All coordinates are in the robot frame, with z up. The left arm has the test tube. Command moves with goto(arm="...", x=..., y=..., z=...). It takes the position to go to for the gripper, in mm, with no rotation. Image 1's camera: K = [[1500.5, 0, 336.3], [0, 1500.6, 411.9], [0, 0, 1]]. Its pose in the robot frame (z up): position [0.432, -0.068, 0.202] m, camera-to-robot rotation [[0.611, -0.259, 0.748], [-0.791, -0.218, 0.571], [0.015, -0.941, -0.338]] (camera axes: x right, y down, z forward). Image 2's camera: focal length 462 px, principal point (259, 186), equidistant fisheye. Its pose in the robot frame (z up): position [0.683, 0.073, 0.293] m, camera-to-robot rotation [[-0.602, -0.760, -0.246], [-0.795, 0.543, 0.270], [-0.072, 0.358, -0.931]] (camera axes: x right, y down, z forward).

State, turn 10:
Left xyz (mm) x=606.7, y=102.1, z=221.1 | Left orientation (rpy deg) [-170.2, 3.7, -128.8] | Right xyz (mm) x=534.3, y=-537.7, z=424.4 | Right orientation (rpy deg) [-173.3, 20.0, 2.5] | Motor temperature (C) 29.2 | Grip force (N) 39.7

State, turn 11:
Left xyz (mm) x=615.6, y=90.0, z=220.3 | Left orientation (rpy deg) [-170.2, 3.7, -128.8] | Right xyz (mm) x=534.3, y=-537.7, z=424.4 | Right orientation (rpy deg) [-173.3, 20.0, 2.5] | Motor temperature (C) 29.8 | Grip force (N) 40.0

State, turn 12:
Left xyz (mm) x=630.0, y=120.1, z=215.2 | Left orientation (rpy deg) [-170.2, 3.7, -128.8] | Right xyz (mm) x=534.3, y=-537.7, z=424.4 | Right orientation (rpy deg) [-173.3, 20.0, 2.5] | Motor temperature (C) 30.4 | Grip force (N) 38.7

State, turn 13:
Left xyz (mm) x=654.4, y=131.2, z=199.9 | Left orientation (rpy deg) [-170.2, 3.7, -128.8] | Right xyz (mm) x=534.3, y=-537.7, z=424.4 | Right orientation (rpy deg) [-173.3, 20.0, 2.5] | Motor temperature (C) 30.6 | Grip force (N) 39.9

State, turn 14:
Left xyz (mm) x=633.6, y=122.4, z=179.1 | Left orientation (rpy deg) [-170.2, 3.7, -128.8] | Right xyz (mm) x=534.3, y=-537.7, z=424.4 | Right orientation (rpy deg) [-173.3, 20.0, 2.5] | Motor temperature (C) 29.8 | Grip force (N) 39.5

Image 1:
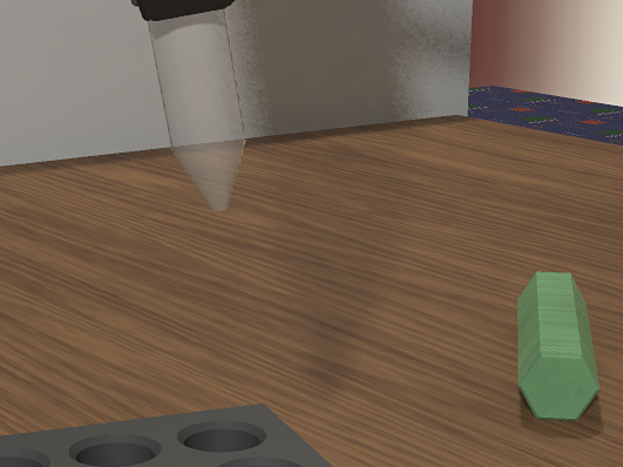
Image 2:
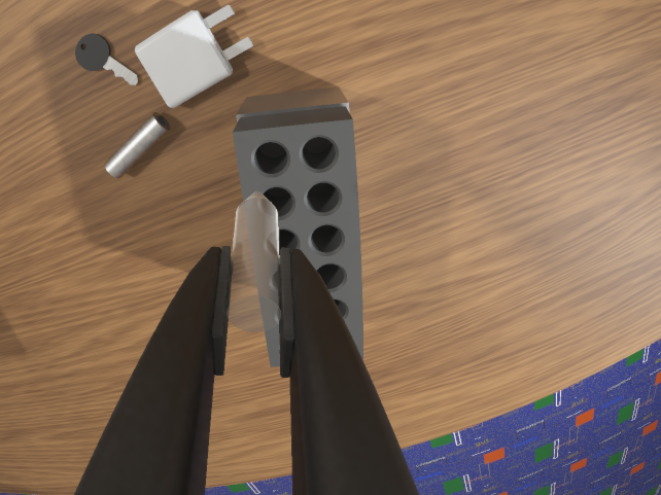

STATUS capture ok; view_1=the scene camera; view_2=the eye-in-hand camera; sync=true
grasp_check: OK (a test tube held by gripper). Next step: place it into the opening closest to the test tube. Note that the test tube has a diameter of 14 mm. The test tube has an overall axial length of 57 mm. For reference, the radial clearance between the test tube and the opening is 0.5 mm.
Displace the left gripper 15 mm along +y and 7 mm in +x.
goto(arm="left", x=640.6, y=137.4, z=179.1)

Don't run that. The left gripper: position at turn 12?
x=630.0, y=120.1, z=215.2
